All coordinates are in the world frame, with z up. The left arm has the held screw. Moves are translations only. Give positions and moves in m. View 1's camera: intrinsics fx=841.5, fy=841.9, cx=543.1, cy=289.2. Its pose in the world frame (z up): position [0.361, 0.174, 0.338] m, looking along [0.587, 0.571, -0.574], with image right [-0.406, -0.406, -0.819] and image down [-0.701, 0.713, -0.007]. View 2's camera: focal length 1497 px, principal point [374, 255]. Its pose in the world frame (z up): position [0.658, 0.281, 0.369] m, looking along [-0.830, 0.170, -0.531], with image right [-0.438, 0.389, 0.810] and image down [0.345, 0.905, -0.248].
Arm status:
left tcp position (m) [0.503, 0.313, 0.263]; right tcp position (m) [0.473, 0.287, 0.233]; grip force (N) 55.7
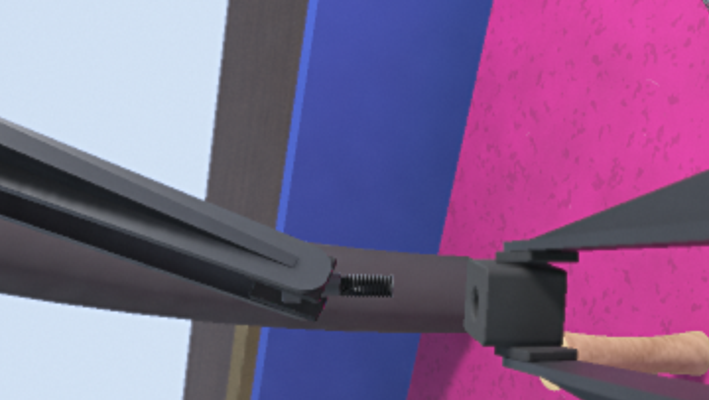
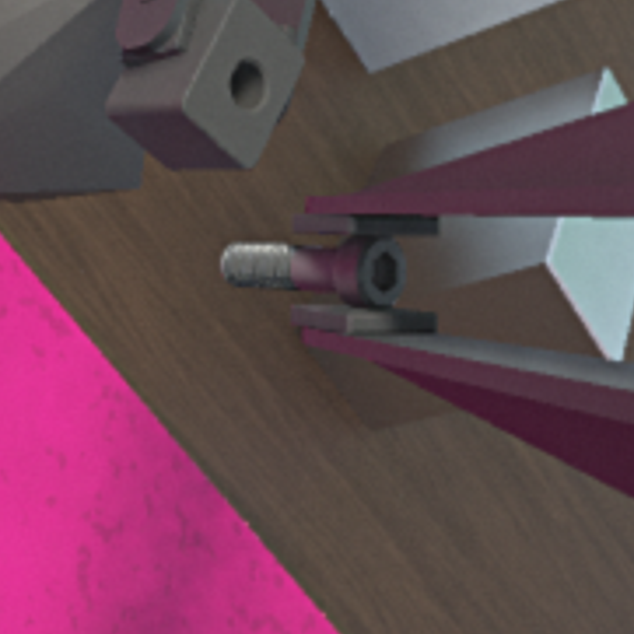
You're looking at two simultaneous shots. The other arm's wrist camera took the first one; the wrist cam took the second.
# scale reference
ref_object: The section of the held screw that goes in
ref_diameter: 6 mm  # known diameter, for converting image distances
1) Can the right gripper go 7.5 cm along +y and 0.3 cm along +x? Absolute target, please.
[0.476, 0.362, 0.233]
